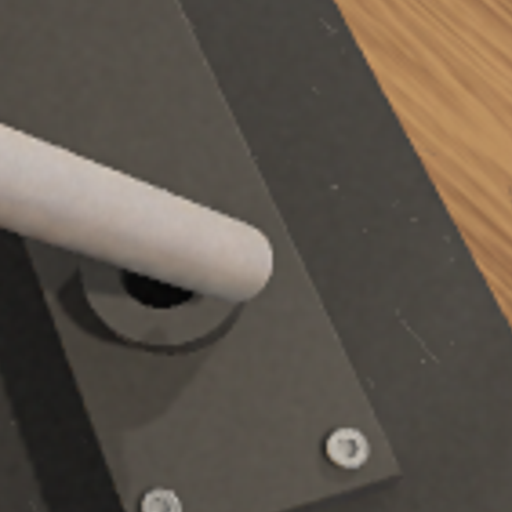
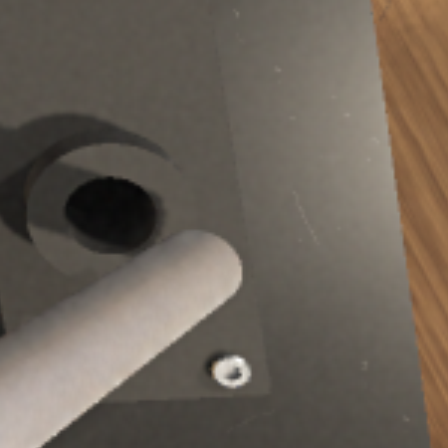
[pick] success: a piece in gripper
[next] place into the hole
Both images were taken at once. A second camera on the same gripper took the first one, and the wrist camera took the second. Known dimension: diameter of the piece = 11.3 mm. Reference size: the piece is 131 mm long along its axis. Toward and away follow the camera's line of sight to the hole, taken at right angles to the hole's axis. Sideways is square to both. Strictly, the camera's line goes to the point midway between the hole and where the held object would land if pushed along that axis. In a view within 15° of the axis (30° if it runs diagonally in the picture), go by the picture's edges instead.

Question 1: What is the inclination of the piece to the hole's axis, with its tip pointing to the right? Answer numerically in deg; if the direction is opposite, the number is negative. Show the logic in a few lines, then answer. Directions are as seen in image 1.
Tip at (234, 262)
30 mm back along its center line: (108, 216)
If it were straight, that would be at (218, 207)
The difference has a component of 112.1 px to the left
At about 8.38 px/mm, that's 112.1 / 8.38 = 13.4 mm
Its back end leans asin(13.4 / 30) = 27° that way, so its tip points to the right
Answer: 27
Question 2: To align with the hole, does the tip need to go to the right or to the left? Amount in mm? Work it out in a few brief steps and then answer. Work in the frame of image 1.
Tip at (234, 262), hole at (160, 265)
Gap along the axis ≈ 10.2 mm
Pushed straight in, it lands at (239, 278)
Its miss has a component of 76.5 px to the right
Scale that way ≈ 6.98 px/mm
Offset = 76.5 / 6.98 = 11.0 mm
Answer: Left, 11.0 mm
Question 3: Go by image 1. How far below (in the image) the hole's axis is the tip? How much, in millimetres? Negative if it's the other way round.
2.9
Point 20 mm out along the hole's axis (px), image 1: (143, 233)
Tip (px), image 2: (197, 267)
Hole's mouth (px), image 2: (109, 215)
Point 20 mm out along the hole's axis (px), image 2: (125, 262)
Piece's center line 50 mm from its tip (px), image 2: (54, 365)
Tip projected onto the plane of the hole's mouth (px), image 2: (185, 242)
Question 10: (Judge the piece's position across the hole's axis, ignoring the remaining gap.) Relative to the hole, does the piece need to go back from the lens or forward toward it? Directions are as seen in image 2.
Forward toward the lens, 7.7 mm.
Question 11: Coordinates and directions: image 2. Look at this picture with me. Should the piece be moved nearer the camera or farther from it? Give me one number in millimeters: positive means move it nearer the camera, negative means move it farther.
+7.7 mm
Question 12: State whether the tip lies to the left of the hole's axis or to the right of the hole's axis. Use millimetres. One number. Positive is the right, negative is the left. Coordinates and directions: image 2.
8.4
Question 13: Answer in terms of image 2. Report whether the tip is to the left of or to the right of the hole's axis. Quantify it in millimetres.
Right, 8.4 mm
